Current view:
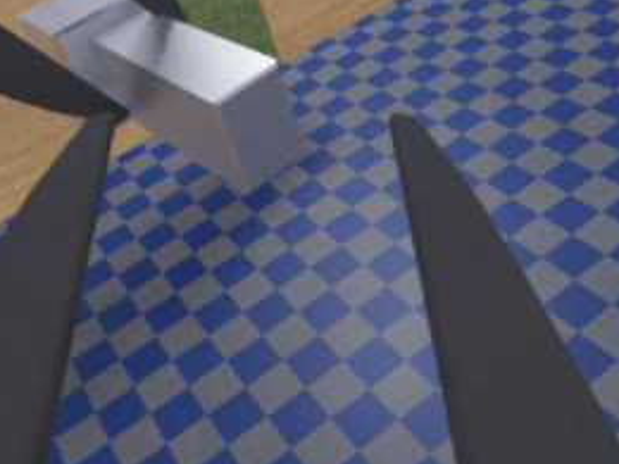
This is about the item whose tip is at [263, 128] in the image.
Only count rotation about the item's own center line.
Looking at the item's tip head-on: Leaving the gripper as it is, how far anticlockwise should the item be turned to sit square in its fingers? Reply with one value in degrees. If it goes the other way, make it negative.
28.9
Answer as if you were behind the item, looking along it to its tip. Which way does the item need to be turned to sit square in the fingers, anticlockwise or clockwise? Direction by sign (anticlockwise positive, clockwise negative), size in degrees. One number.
-28.9
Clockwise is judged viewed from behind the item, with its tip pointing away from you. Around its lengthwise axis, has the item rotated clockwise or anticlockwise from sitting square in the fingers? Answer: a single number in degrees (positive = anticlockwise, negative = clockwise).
28.9
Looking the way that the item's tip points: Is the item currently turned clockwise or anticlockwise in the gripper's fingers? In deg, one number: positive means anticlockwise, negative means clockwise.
28.9
